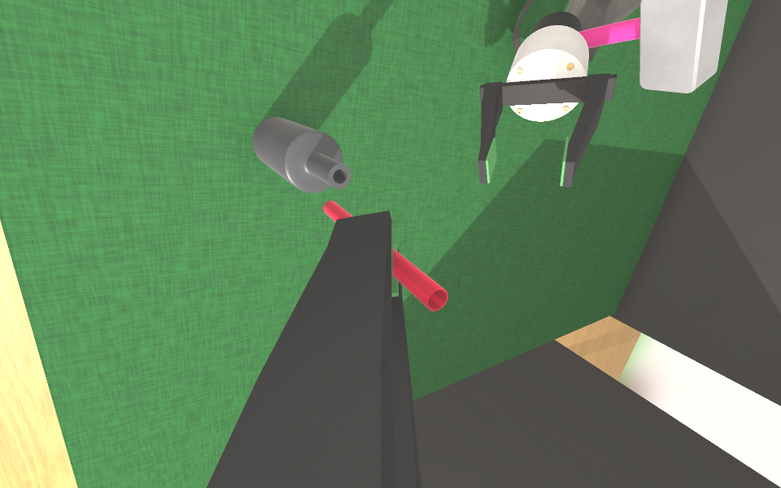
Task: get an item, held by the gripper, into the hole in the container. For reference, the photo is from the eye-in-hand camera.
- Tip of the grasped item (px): (330, 207)
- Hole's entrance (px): (340, 176)
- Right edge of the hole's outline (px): (346, 175)
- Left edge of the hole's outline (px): (333, 177)
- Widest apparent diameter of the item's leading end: 15 px
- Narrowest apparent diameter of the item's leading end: 13 px
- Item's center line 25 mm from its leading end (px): (351, 226)
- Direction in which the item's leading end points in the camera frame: [-0.47, -0.37, 0.81]
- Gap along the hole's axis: 26 mm
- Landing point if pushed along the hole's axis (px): (308, 192)
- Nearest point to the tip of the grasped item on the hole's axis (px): (364, 189)
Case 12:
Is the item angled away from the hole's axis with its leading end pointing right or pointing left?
Right
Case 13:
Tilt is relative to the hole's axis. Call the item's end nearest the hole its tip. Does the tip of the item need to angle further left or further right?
Further left
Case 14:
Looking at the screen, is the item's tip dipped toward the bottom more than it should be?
Yes
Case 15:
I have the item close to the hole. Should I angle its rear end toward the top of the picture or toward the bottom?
Bottom
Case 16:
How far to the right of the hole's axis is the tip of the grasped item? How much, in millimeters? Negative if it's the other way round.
-18
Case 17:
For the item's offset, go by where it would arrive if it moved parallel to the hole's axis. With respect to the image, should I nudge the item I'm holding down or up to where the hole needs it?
up
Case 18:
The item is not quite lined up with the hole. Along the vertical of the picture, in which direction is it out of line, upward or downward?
Downward
